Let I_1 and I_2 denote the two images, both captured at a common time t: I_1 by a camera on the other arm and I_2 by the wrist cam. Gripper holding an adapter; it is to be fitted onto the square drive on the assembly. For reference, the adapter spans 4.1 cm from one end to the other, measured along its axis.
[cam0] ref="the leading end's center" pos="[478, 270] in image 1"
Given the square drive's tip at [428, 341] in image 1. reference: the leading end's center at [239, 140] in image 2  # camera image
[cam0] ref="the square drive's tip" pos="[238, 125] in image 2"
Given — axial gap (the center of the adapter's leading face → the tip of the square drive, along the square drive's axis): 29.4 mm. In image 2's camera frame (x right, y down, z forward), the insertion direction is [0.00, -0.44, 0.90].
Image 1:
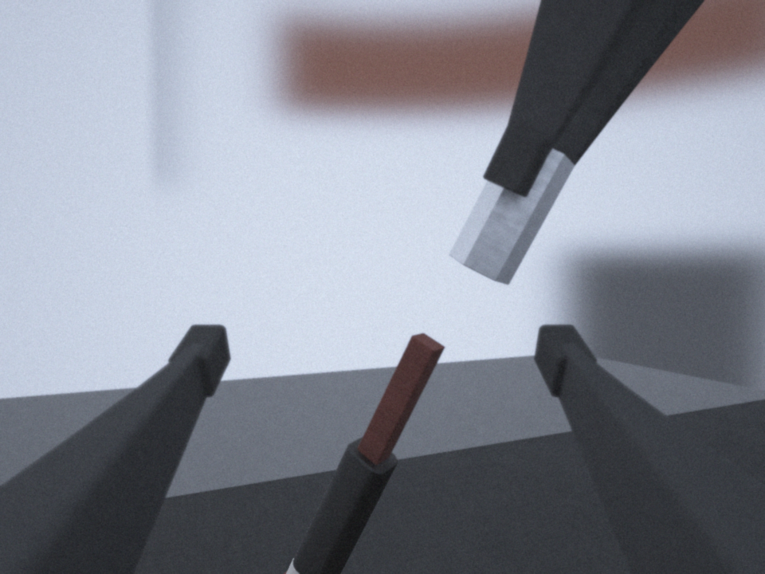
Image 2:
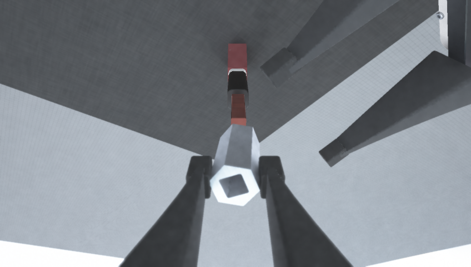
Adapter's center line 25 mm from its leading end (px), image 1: [517, 197]
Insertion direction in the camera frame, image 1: [-0.40, 0.88, 0.26]
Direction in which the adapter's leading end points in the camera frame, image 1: [-0.44, 0.88, 0.20]
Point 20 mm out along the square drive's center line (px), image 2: [238, 139]
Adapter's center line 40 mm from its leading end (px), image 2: [234, 185]
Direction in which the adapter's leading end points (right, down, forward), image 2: [0.07, -0.43, 0.90]
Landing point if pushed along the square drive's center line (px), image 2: [239, 118]
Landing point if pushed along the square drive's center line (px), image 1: [438, 348]
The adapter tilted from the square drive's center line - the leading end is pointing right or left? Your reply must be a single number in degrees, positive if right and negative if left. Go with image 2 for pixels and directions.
4
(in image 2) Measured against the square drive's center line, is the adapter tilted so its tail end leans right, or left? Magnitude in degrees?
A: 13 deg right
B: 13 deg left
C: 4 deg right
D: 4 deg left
D
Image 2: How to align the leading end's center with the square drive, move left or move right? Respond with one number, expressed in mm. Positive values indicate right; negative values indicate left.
-0.6
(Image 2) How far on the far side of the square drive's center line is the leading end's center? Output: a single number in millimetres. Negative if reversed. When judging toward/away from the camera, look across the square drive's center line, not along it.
-4.5
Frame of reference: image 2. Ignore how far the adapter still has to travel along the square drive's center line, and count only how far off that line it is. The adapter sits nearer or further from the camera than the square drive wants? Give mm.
Nearer, 4.5 mm.
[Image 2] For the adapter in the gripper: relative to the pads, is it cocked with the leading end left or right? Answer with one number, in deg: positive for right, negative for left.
4
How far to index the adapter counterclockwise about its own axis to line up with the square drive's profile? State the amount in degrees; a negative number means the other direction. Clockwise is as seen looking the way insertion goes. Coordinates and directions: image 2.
-21
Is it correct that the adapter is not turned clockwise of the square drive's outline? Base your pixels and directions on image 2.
Yes
